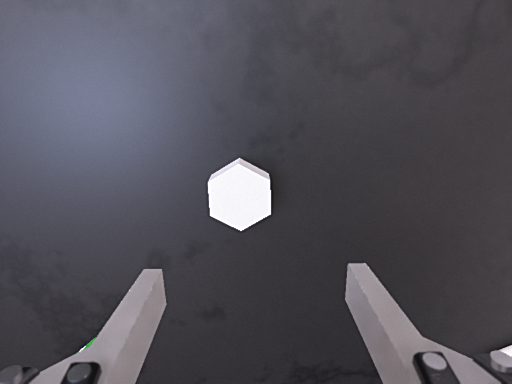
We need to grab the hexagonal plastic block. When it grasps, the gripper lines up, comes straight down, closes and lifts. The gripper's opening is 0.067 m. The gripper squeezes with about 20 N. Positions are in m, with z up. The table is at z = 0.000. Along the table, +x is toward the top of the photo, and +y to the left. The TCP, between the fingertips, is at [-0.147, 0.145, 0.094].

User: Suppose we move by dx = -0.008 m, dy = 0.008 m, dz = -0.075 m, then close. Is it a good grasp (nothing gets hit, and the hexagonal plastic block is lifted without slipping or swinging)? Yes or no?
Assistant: No
